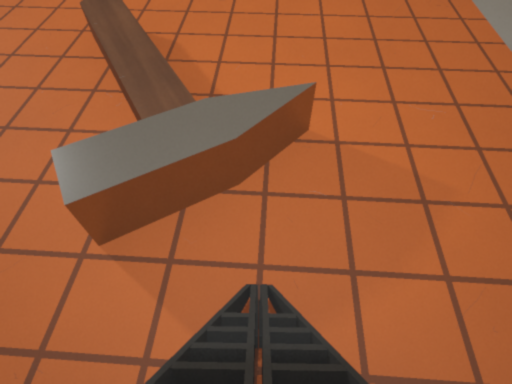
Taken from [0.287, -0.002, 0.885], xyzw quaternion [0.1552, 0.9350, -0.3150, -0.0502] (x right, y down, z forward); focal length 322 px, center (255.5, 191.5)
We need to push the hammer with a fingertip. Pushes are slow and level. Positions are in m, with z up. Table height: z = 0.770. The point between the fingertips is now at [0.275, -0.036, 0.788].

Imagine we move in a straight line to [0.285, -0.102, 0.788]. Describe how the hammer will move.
It slides along with almost no turn.

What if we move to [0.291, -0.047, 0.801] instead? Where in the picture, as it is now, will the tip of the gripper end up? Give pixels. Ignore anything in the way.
[192, 253]
